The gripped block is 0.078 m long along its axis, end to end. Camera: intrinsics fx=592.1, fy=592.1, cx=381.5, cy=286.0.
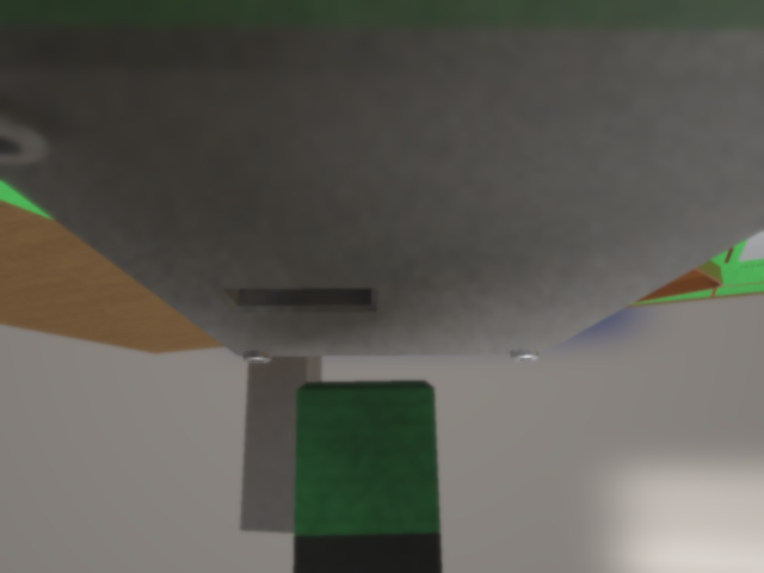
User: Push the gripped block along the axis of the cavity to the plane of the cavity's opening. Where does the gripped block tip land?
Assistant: (365, 301)

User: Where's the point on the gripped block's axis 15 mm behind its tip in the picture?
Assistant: (367, 526)

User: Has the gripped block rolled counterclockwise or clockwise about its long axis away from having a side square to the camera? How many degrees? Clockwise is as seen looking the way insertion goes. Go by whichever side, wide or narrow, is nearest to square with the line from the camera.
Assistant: 0 degrees

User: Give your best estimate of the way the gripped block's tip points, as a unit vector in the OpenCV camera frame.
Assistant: [-0.02, -0.96, 0.27]

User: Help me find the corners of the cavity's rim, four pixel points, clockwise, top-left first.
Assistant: (218, 290), (372, 290), (371, 310), (237, 311)

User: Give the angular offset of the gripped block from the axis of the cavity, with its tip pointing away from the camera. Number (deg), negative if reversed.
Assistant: 0

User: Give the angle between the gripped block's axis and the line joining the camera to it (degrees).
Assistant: 83 degrees

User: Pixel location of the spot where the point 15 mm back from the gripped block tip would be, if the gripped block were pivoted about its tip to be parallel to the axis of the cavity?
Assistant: (366, 525)

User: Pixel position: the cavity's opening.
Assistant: (300, 301)

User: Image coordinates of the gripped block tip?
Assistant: (366, 384)

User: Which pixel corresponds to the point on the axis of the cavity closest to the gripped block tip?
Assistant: (298, 384)

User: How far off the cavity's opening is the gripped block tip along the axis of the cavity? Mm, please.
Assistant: 10 mm
